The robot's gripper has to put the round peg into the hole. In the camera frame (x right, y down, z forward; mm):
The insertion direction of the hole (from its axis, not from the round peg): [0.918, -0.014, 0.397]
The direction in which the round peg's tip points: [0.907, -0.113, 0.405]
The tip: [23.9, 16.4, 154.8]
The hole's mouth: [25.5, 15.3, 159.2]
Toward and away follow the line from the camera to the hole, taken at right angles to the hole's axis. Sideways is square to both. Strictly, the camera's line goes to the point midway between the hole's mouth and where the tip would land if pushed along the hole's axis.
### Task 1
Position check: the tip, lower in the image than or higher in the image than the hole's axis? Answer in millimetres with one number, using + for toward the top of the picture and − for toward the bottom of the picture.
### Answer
-1.4

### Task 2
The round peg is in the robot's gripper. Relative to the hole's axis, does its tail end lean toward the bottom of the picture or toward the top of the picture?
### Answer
Down

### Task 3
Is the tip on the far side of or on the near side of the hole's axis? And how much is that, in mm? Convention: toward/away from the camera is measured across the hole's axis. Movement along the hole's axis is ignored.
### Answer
Near side, 3.2 mm
